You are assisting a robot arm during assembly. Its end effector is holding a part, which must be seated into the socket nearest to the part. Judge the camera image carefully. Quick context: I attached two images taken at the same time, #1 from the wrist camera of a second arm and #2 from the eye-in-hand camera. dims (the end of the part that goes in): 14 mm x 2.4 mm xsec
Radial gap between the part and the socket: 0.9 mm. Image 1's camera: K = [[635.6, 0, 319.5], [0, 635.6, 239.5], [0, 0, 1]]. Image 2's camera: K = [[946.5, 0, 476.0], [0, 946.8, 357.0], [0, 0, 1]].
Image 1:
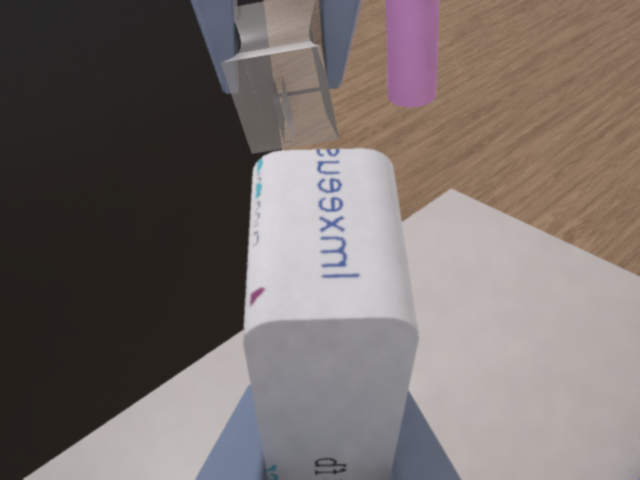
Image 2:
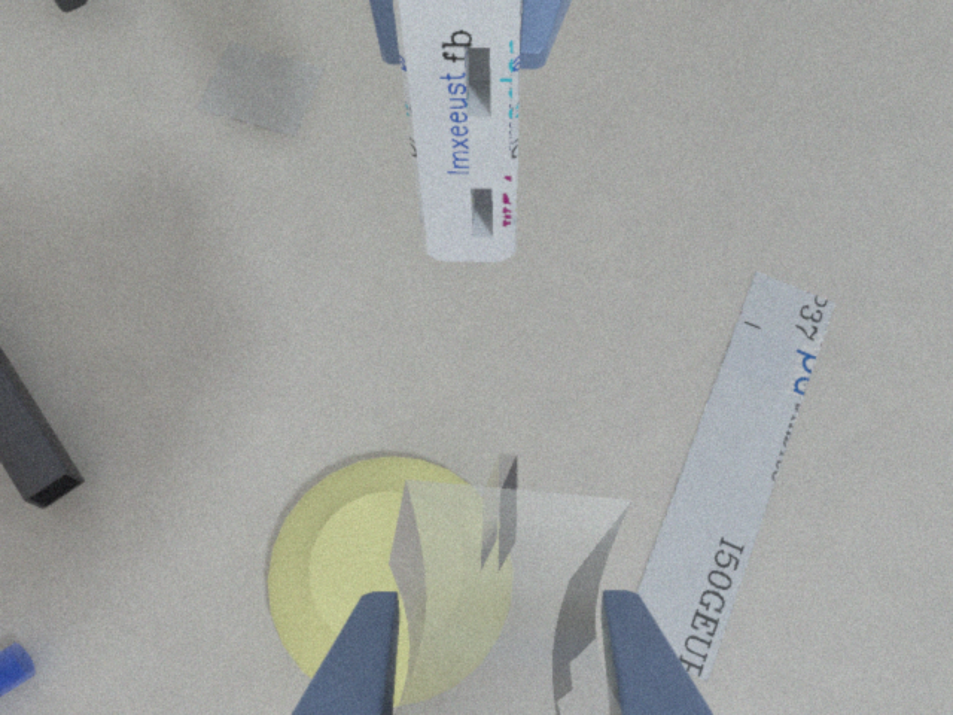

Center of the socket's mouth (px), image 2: [478, 83]
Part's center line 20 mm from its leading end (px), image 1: [283, 80]
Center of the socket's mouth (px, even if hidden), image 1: [308, 338]
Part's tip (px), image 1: [283, 123]
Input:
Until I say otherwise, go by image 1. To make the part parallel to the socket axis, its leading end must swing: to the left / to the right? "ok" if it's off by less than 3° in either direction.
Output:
ok
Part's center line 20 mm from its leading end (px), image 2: [495, 618]
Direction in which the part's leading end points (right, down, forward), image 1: [0.03, 0.76, -0.65]
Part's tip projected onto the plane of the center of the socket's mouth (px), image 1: [280, 347]
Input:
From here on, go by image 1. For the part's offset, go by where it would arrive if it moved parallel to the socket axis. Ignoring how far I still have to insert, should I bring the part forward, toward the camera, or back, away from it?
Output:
I should bring it forward.
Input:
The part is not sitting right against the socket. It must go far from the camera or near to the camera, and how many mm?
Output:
Near to the camera, by 3.3 mm.
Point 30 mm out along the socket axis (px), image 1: [305, 225]
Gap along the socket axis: 70.7 mm
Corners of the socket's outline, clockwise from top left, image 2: [463, 47], [489, 47], [491, 116], [467, 116]
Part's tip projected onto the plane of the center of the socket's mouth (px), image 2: [510, 97]
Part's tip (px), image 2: [499, 472]
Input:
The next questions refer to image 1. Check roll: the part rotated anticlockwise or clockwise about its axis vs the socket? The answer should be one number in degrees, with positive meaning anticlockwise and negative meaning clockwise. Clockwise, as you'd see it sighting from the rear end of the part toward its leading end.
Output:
-10
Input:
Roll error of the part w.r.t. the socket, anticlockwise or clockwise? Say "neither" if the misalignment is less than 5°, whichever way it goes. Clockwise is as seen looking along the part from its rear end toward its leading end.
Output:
Clockwise
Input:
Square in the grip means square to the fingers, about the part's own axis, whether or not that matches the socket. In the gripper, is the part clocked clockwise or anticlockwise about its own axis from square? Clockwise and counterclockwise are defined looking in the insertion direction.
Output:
Clockwise
